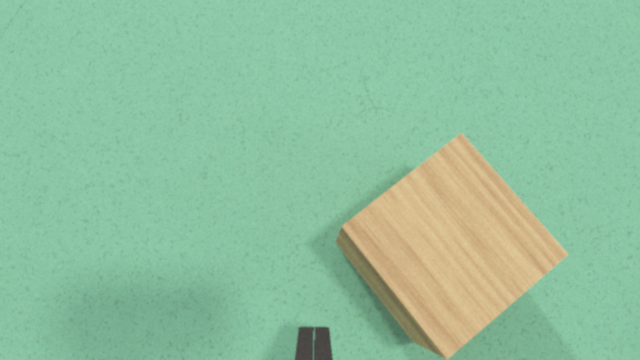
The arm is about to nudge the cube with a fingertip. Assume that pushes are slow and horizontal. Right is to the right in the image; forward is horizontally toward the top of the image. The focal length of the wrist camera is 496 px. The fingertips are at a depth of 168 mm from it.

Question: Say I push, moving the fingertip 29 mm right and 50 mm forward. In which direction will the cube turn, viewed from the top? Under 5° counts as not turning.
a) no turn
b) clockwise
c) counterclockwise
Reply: b
